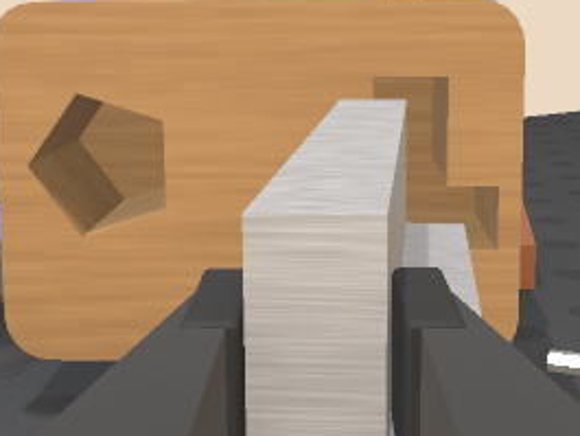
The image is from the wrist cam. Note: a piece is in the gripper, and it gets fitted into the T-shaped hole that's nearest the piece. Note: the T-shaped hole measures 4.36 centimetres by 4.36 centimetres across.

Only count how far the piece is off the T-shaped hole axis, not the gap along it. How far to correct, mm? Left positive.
-10 mm
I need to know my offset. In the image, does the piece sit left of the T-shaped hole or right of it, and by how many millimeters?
Left of it, 10 mm
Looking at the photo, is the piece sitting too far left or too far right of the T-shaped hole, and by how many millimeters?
Too far left, 10 mm
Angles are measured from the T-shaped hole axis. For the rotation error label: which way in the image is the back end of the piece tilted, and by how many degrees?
Left, 4°
